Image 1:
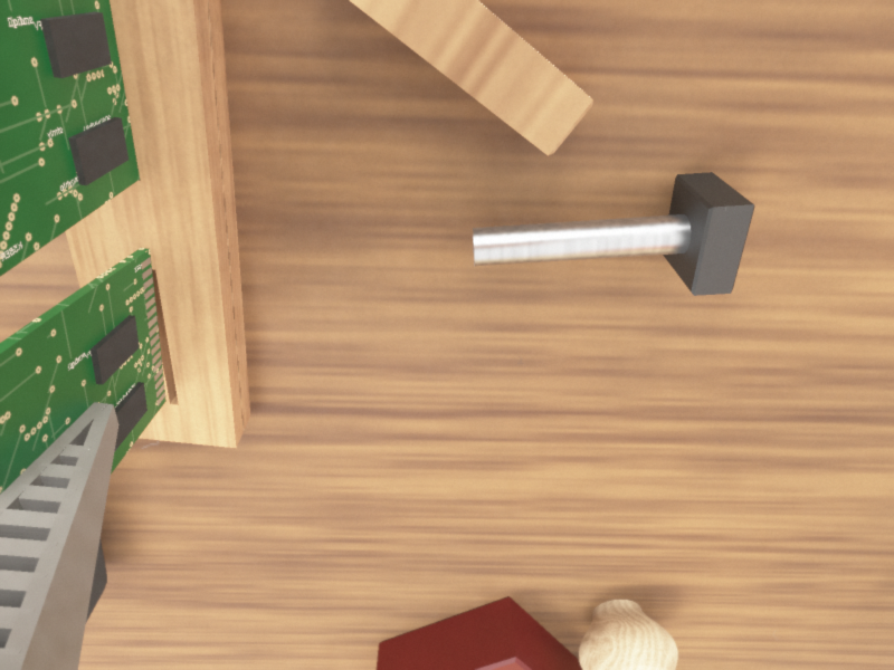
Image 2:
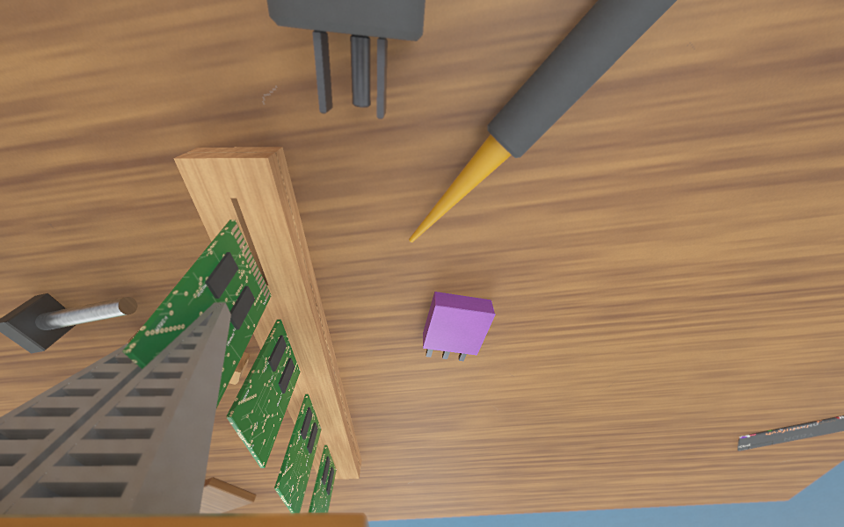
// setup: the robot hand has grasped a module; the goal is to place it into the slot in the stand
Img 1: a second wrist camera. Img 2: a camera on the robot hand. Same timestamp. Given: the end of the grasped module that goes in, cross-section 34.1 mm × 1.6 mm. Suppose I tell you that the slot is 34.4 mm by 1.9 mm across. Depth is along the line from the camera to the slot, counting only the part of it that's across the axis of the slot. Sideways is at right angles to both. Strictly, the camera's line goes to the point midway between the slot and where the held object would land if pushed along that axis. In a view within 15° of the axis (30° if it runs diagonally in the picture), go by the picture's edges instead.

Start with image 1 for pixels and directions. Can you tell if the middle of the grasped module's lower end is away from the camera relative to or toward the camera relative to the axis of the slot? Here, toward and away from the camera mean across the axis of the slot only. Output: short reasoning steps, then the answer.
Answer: Image 1: leading end at (154, 329), slot at (163, 342)
Image 2: leading end at (253, 261), slot at (251, 245)
Let g be the gap along the axis, d the offset away from image 1's camera, and s the offset to the right in image 1
s ≈ -2.8 mm
In image 1 it looks -1.4 mm out along the axis: 0.69 g + 0.72 d + 0.01 s = -1.4
In image 2 it looks 3.9 mm out along the axis: 0.66 g - 0.73 d + 0.15 s = 3.9
Solving: g = 2.2 mm, d = -4.0 mm
Answer: toward

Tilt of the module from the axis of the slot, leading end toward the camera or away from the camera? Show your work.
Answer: If it were straight, the module would be seen about 43° from end-on
It's seen about 37° from end-on
Its back end leans 43 - 37 = 6° toward the camera, so its leading end points away from the camera
Answer: away

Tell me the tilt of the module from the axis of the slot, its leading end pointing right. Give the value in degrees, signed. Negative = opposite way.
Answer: 3

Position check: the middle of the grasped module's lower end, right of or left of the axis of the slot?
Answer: left
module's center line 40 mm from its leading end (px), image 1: (18, 466)
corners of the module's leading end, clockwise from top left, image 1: (141, 247), (150, 248), (166, 400), (158, 399)
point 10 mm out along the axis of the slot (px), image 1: (140, 372)
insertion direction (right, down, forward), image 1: [0.00, -0.56, 0.83]
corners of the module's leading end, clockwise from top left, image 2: (230, 219), (235, 219), (271, 295), (267, 295)
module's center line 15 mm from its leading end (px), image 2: (233, 293)
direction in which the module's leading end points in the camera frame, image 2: [0.01, -0.67, 0.75]
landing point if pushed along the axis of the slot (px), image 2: (255, 257)
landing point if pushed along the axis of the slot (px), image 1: (159, 323)

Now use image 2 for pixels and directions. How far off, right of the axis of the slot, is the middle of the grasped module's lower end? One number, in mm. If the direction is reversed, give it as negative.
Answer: 3.4

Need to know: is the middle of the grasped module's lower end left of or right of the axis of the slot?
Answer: right
